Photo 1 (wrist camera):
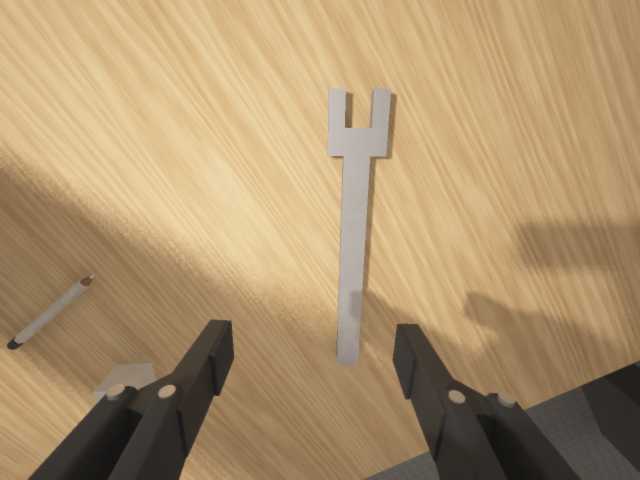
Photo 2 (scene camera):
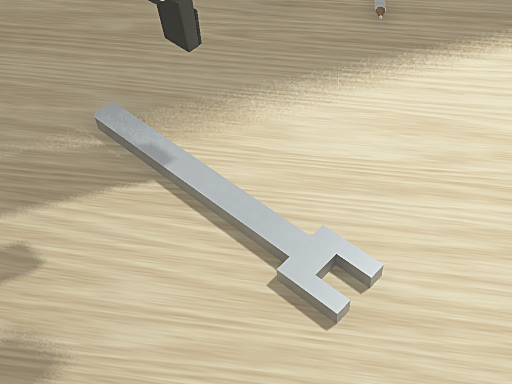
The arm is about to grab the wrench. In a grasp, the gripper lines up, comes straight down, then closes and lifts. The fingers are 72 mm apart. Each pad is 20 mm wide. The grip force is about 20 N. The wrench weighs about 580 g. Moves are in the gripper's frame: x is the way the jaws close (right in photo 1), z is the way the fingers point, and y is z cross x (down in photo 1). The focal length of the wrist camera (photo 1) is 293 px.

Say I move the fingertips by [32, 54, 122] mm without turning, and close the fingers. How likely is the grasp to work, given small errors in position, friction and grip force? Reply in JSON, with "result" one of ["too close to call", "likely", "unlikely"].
{"result": "unlikely"}
